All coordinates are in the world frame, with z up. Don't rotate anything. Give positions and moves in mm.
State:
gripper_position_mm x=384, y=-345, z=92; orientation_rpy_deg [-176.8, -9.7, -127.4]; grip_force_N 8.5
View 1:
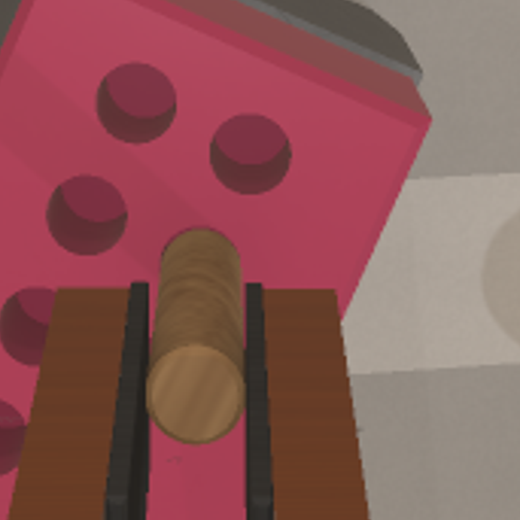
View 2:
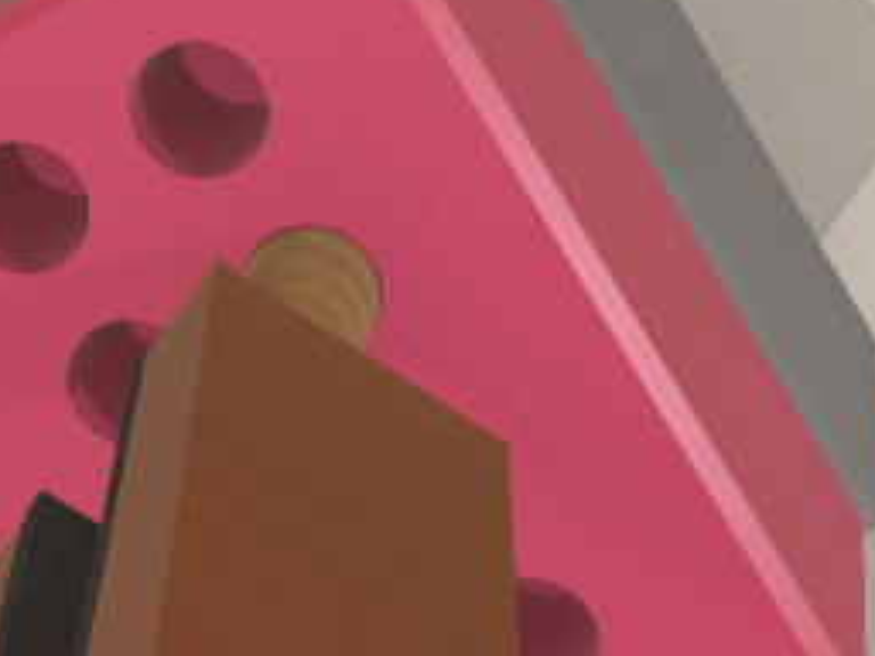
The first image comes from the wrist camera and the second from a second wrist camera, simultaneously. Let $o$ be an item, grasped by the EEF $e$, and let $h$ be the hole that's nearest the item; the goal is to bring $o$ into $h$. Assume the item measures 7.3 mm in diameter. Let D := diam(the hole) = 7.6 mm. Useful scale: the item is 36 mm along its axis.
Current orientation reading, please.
[-176.8, -9.7, -127.4]
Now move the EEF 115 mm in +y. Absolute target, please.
x=384, y=-230, z=92
